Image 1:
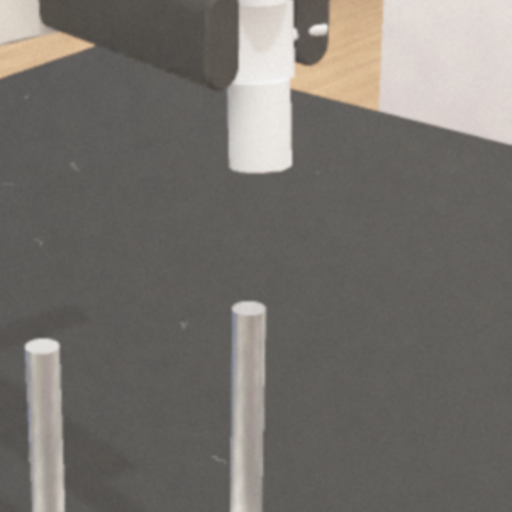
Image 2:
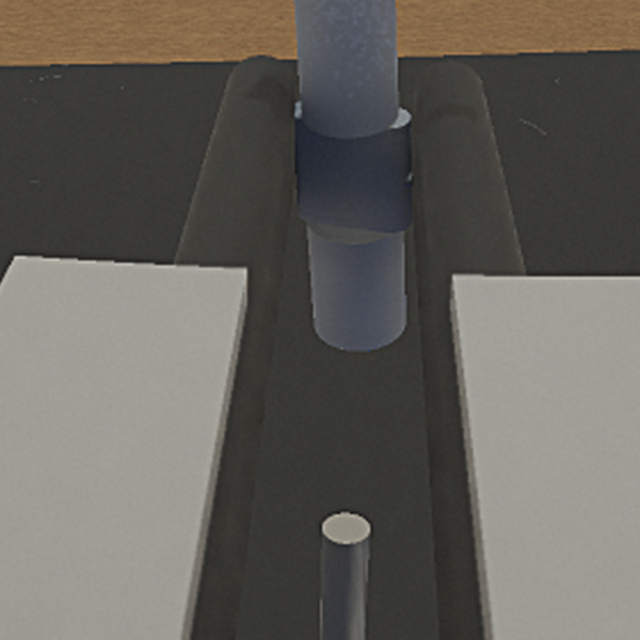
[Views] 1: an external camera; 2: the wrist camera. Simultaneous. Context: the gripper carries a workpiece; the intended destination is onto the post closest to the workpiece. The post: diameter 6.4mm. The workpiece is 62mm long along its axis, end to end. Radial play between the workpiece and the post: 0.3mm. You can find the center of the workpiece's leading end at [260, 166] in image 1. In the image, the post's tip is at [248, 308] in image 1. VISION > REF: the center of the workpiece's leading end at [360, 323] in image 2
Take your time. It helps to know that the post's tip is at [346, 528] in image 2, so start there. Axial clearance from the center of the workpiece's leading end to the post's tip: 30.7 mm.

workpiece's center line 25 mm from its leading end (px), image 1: [257, 32]
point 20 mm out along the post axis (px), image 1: [250, 213]
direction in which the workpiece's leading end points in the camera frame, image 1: [0.07, 0.95, 0.30]
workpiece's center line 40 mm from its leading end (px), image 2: [346, 36]
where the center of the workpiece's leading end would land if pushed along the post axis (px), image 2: [352, 511]
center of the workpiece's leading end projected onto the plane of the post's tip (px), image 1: [257, 316]
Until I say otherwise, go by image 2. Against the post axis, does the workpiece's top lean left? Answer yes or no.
yes
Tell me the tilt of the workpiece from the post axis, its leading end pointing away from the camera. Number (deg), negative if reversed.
+8
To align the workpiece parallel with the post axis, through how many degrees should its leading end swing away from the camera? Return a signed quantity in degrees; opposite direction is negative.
-8
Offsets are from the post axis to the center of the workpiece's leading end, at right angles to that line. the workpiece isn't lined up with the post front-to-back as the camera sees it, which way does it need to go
forward, toward the camera
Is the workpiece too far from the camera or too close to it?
Too far from the camera, by 3.7 mm.
